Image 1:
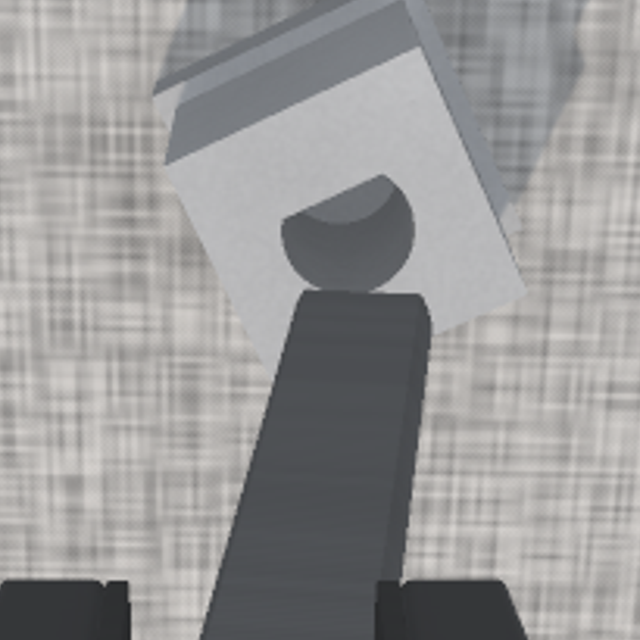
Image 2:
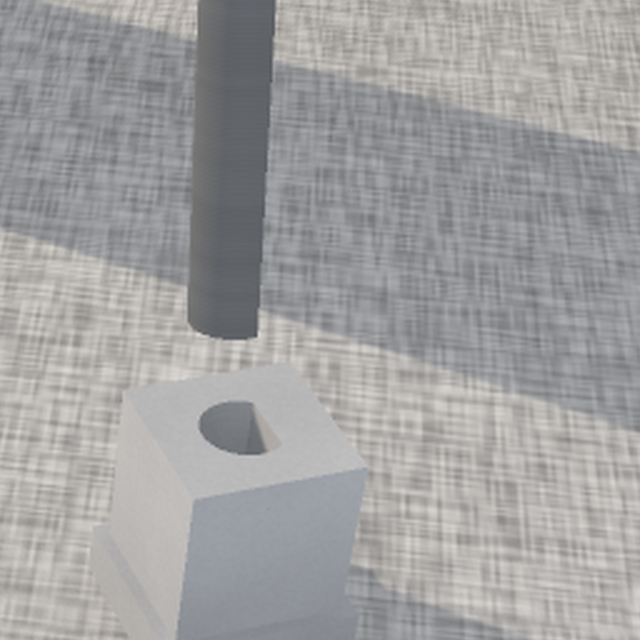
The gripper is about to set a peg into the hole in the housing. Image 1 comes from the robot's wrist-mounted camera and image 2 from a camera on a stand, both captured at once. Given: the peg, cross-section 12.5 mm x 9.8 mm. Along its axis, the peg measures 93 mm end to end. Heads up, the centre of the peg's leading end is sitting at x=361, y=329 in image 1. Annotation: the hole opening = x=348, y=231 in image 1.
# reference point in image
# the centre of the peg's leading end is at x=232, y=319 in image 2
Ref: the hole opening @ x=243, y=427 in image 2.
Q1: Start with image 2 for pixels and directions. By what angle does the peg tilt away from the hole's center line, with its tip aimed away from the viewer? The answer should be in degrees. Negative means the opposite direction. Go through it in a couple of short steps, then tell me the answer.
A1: Tip at x=232, y=319
30 mm back along its center line: x=242, y=112
If it were straight, that would be at x=258, y=125
The difference has a component of 13.1 px away from the viewer
At about 3.78 px/mm, that's 13.1 / 3.78 = 3.5 mm
Its back end leans asin(3.5 / 30) = 7° that way, so its tip points toward the viewer
Answer: -7
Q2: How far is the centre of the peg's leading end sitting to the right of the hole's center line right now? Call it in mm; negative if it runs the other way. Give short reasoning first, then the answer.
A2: Tip at x=232, y=319, hole at x=243, y=427
Gap along the axis ≈ 18.6 mm
Pushed straight in, it lands at x=217, y=427
Its miss has a component of 25.4 px to the left
Scale that way ≈ 6.98 px/mm
Offset = 25.4 / 6.98 = 3.6 mm
Answer: -3.6
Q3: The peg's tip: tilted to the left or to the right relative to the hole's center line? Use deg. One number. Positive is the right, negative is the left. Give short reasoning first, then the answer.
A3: Tip at x=232, y=319
30 mm back along its center line: x=242, y=112
If it were straight, that would be at x=258, y=125
The difference has a component of 17.8 px to the left
At about 7.71 px/mm, that's 17.8 / 7.71 = 2.3 mm
Its back end leans asin(2.3 / 30) = 4° that way, so its tip points to the right
Answer: 4
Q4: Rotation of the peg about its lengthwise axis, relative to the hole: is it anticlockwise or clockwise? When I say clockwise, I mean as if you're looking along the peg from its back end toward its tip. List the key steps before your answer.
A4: Across its tip, its midline runs from x=196, y=318 to x=268, y=320
Matched to the hole, that would run from x=199, y=325 to x=264, y=313
So it's rolled about 25° clockwise
Answer: Clockwise
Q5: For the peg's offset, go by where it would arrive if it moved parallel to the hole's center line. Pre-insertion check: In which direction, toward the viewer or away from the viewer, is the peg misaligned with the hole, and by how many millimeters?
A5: Toward the viewer, 0.8 mm
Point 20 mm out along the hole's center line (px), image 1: x=356, y=294
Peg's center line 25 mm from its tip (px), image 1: x=336, y=453
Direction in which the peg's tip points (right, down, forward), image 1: [0.13, -0.46, 0.88]
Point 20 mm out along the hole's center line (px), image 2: x=260, y=311
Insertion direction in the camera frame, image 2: [-0.03, 0.74, 0.67]
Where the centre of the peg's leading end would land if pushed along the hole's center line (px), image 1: x=353, y=267
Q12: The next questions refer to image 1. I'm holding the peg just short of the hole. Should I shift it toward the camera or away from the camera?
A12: I should shift it toward the camera.
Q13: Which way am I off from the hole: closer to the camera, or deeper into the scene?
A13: Deeper into the scene.
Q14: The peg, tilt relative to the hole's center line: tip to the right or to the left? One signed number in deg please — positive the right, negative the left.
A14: 7
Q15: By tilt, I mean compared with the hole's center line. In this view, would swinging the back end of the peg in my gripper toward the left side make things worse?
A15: Yes
